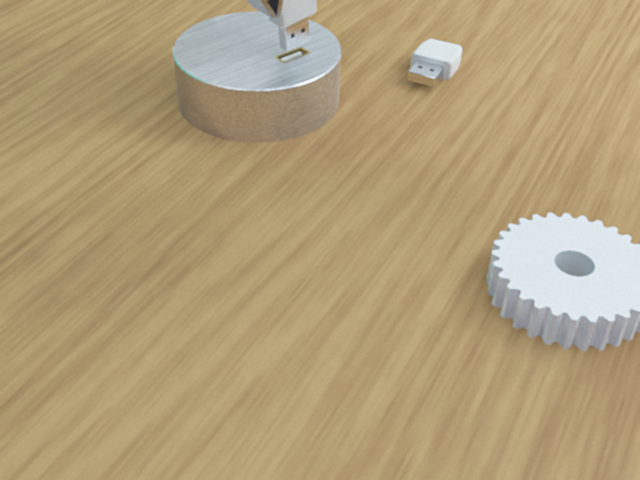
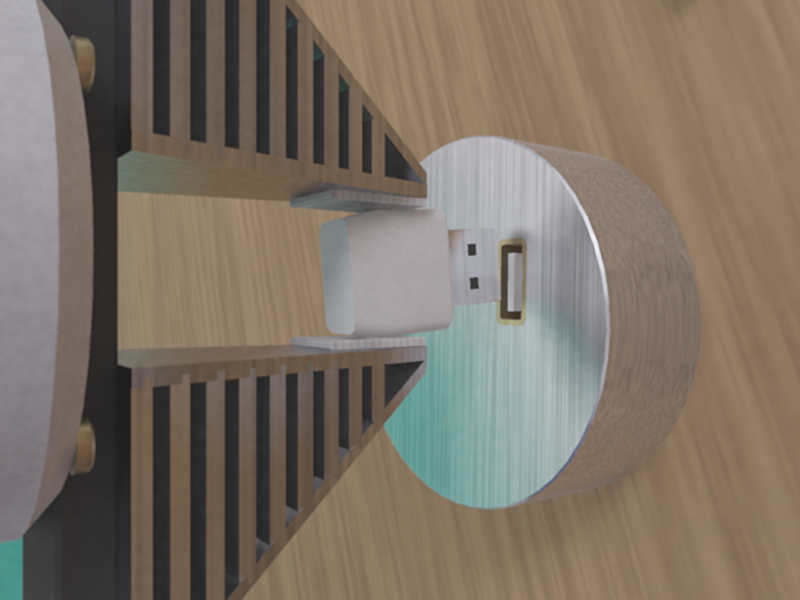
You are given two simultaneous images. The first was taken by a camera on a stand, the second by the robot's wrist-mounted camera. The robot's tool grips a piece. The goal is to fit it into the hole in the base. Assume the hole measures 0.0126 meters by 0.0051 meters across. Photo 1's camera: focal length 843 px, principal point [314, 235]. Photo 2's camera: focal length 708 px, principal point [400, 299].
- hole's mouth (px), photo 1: [292, 54]
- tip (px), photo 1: [295, 44]
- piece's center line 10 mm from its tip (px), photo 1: [293, 21]
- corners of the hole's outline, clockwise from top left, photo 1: [276, 57], [300, 47], [309, 52], [284, 62]
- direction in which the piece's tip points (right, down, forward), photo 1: [0.05, 0.73, 0.68]
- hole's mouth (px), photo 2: [511, 281]
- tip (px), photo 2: [490, 264]
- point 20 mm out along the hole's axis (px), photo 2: [413, 279]
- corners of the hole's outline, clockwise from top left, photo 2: [501, 244], [523, 243], [521, 320], [500, 319]
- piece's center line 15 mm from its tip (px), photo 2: [417, 270]
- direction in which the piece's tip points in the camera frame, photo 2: [0.81, -0.09, 0.57]
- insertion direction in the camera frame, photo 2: [0.82, 0.01, 0.58]
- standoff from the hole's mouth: 3 mm
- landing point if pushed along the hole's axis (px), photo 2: [503, 265]
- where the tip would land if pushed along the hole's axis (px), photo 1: [295, 50]
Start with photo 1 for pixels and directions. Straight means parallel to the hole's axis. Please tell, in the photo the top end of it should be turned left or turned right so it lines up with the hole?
right
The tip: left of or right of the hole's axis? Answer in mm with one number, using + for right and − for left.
1
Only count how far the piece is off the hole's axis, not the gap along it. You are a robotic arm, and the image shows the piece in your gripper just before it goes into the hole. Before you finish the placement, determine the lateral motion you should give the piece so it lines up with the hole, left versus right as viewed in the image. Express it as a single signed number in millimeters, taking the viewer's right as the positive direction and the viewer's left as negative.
-1 mm
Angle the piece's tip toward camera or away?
toward
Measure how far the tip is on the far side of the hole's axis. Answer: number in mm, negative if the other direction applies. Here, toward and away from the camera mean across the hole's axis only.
3
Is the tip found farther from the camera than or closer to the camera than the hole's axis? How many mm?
3 mm farther
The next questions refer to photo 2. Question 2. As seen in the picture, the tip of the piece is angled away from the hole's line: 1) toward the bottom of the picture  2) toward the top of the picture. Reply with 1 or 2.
2
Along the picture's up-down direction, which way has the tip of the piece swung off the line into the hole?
Upward
